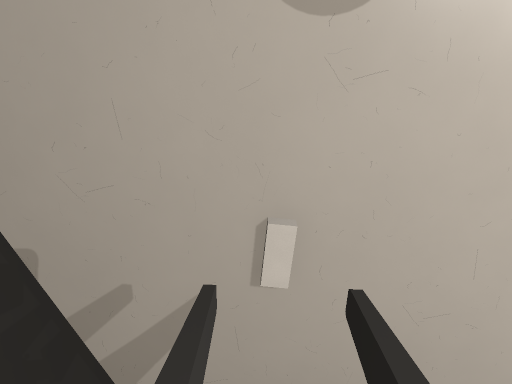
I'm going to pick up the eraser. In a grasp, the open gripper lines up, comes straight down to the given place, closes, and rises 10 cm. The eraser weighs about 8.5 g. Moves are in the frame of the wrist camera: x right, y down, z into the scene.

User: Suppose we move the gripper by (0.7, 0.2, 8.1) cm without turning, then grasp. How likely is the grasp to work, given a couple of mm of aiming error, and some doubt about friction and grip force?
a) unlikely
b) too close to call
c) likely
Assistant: a

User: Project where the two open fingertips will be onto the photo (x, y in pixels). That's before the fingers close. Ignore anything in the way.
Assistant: (242, 257) and (320, 259)

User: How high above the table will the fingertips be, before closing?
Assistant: 1.5 cm
